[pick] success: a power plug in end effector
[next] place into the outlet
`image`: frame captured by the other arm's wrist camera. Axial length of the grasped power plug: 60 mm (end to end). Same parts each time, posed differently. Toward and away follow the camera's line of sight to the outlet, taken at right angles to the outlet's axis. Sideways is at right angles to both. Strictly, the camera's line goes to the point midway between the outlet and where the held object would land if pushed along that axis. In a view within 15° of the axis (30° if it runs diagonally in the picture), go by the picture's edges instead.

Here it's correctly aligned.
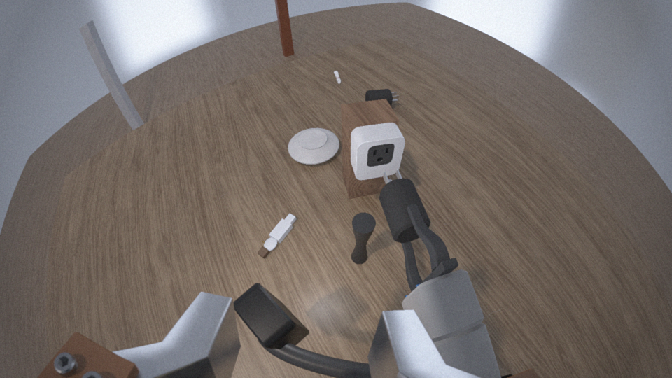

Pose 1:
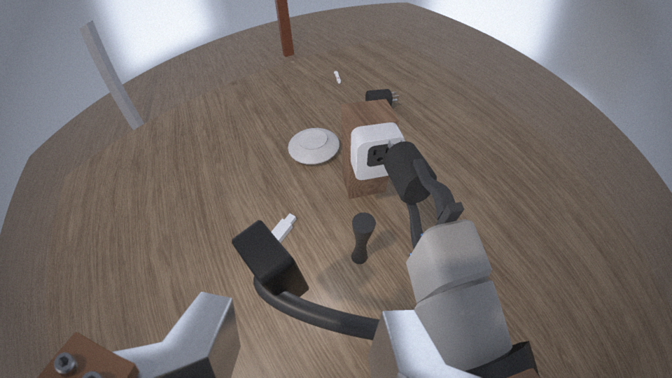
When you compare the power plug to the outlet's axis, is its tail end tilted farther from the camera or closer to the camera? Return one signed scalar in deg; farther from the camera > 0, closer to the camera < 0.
-9
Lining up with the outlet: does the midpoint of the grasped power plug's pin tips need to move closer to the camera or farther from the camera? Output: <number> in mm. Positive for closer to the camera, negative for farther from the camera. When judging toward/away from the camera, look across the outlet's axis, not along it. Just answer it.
-5.1
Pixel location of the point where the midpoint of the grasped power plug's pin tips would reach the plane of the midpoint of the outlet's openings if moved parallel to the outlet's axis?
(393, 146)
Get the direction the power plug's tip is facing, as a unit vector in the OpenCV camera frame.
[-0.18, -0.67, 0.72]

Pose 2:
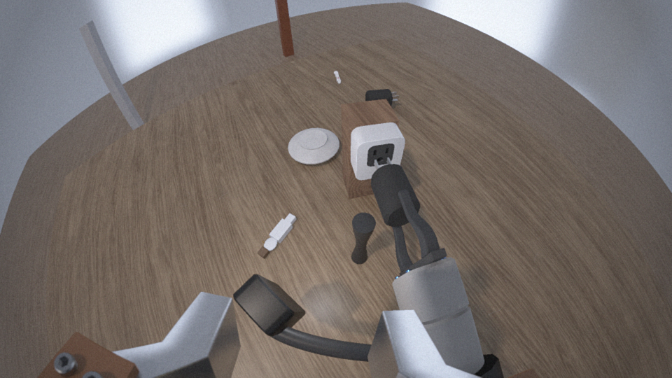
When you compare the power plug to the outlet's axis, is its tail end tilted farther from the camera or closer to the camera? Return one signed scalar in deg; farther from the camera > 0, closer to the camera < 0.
-2
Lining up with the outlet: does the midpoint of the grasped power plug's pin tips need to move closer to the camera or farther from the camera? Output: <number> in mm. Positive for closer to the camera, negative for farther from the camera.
-1.7
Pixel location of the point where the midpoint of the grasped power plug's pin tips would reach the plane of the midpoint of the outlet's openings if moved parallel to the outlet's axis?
(377, 155)
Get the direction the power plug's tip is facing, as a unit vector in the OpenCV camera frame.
[-0.20, -0.76, 0.63]

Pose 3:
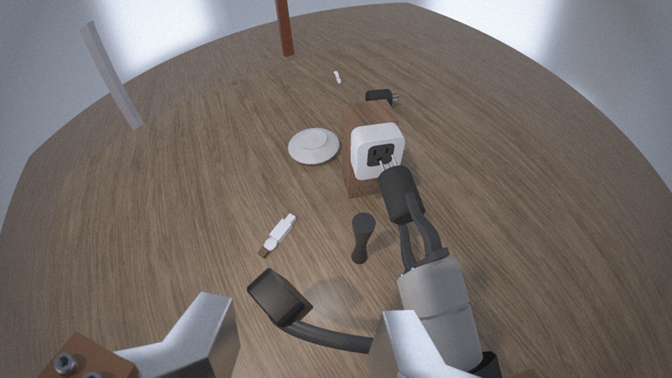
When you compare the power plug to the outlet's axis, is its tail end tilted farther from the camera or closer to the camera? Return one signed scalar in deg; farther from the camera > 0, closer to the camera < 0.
8
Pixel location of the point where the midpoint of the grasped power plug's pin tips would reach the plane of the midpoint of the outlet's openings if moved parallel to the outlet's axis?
(385, 153)
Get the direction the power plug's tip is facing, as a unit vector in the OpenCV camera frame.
[-0.20, -0.86, 0.46]

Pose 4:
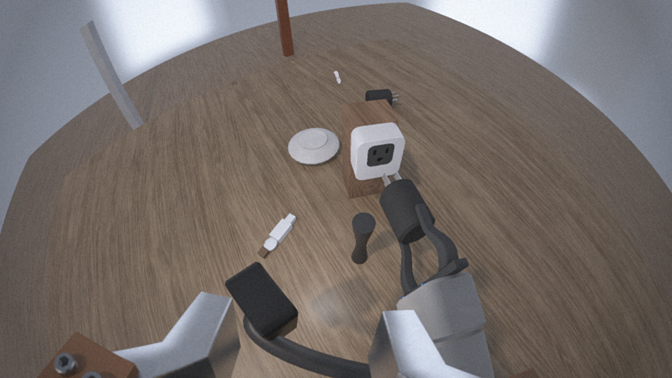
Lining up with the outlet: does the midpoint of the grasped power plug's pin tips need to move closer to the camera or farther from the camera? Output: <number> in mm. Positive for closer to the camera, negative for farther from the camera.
-1.3
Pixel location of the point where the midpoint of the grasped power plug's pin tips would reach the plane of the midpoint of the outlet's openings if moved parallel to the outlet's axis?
(378, 155)
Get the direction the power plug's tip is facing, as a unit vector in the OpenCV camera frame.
[-0.29, -0.74, 0.60]

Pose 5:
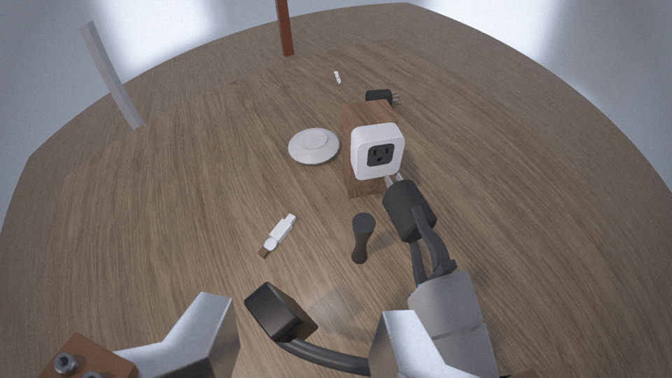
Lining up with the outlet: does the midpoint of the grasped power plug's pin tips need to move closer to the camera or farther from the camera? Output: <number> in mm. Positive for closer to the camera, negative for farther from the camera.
4.8
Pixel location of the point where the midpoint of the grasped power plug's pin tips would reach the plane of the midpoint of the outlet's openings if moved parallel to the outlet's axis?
(380, 158)
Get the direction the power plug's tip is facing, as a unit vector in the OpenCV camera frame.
[-0.31, -0.73, 0.61]

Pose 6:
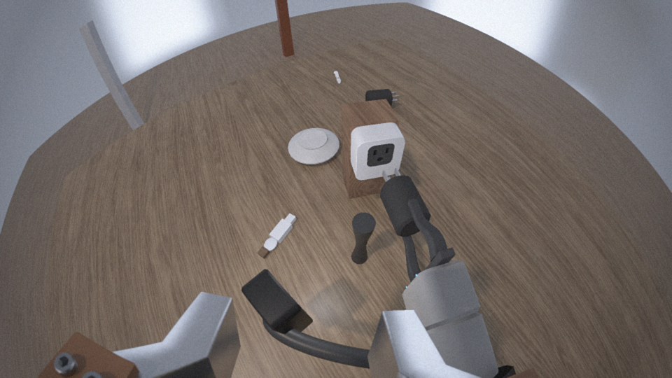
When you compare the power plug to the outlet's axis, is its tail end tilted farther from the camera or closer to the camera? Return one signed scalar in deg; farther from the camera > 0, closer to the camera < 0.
2
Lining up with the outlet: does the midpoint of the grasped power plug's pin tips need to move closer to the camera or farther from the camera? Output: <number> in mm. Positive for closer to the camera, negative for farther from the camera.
7.1
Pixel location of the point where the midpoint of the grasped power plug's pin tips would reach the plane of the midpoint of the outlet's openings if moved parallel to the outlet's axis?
(382, 159)
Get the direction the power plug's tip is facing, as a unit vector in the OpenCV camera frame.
[-0.26, -0.77, 0.59]

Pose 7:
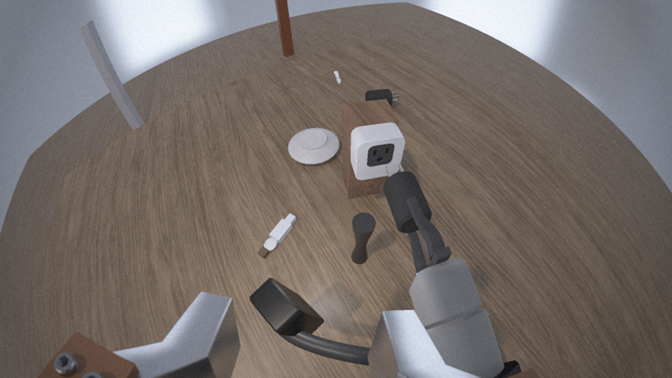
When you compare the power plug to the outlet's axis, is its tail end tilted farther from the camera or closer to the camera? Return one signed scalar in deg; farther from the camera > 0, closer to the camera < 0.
1
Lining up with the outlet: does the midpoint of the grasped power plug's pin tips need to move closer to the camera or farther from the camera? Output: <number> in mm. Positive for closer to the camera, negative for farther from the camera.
4.9
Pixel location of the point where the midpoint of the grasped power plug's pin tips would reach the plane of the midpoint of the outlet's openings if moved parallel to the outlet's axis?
(386, 156)
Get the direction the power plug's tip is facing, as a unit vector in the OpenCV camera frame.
[-0.20, -0.79, 0.58]
